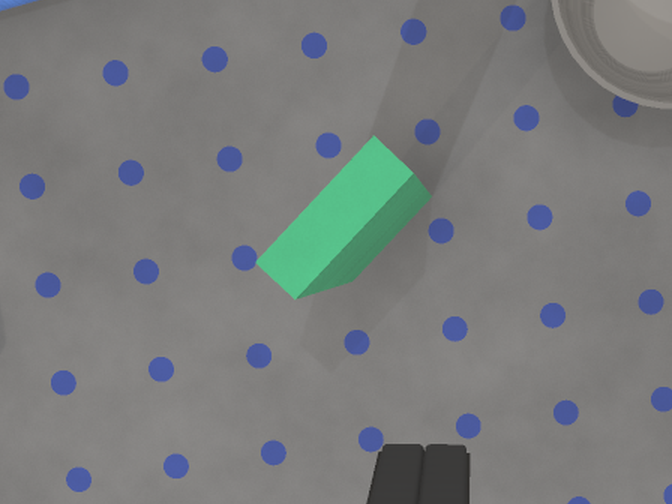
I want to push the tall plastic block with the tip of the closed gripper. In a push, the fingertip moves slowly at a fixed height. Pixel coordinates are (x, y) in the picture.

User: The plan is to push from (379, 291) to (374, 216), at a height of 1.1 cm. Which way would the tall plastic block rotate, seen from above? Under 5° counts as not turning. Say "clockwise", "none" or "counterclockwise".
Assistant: clockwise
